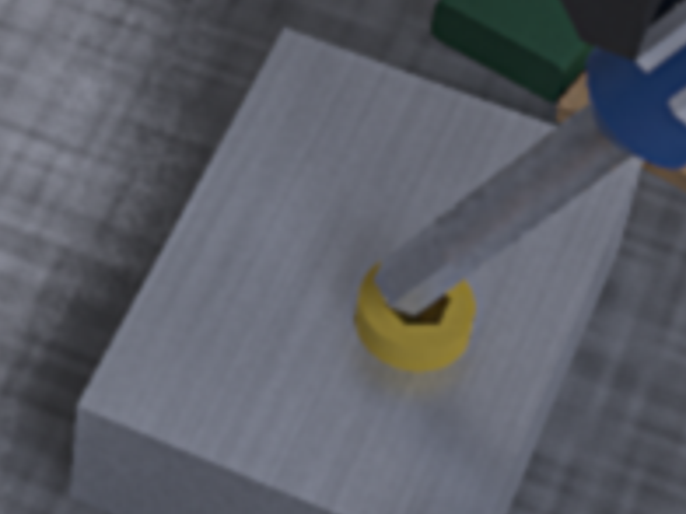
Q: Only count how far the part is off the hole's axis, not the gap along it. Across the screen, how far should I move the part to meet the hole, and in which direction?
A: 2.3 mm to the right
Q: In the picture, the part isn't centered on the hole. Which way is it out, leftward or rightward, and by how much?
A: Leftward, 2.3 mm
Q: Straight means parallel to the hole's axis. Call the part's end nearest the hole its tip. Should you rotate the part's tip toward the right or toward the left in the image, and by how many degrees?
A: Toward the right, 31°
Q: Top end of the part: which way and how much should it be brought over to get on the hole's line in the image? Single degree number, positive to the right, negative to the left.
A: -31°
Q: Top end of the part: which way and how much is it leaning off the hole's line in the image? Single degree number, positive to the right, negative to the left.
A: 31°
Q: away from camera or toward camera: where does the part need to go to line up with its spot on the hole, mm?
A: away from camera, 1.5 mm
